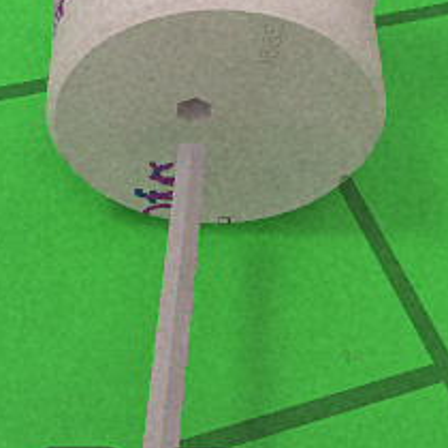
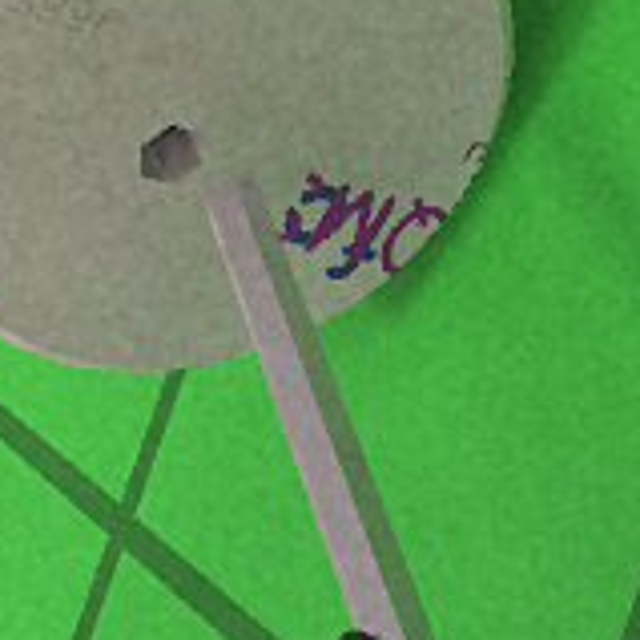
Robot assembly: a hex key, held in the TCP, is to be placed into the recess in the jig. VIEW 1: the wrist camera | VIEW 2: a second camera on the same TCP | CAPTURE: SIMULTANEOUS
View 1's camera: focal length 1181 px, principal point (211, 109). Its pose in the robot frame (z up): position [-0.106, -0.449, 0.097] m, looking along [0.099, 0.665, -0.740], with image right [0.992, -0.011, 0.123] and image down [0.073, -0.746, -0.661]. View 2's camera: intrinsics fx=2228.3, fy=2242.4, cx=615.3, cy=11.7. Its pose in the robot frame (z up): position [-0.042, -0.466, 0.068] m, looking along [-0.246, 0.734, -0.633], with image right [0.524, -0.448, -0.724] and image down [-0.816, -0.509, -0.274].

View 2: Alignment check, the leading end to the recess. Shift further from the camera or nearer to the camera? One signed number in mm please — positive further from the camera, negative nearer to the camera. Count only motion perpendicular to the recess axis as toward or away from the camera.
-2.1
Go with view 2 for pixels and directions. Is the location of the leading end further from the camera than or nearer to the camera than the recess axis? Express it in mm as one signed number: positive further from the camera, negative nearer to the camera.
+2.1
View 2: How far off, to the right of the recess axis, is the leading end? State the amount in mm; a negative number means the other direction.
+1.9
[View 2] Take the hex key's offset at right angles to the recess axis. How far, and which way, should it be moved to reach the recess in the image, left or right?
1.9 mm left
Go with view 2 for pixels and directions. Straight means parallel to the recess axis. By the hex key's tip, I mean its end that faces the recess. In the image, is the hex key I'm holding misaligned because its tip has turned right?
Yes
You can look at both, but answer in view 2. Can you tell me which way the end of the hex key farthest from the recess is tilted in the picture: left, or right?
Left
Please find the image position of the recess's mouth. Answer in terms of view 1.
(194, 110)
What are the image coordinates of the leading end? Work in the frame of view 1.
(192, 150)
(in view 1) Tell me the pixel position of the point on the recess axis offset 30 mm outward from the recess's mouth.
(194, 356)
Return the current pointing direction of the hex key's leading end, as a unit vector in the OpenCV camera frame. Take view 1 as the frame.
[0.07, -0.70, 0.71]
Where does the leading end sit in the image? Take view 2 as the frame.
(231, 194)
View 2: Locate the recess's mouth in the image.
(172, 155)
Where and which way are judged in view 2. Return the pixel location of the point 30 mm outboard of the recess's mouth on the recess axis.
(359, 500)
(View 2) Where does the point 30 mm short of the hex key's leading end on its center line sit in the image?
(376, 584)
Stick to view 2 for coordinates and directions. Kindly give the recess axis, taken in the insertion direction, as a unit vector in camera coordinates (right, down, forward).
[-0.45, -0.51, 0.73]
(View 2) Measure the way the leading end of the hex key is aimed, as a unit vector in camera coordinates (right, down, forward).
[-0.36, -0.56, 0.75]
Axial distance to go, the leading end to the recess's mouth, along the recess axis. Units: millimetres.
3.1 mm
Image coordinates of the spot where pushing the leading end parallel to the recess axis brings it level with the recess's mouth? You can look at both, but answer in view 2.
(214, 164)
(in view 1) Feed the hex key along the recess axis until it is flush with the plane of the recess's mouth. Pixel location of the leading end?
(192, 128)
